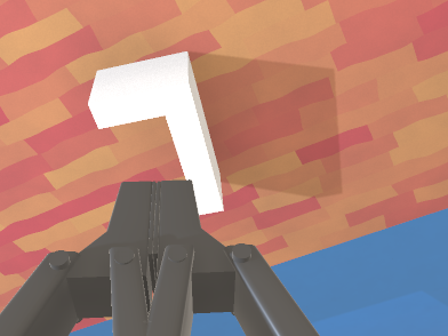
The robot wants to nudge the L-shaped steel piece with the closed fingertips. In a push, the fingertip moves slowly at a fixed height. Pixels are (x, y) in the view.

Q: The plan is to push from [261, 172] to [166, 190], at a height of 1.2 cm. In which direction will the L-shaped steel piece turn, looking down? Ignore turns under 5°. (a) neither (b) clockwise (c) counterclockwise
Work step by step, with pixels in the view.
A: In the view, it goes mostly left.
The center of mass is at [176, 125].
The push's line passes below the center of mass.
Pushing left, below the center of mass, turns it clockwise.
Answer: b
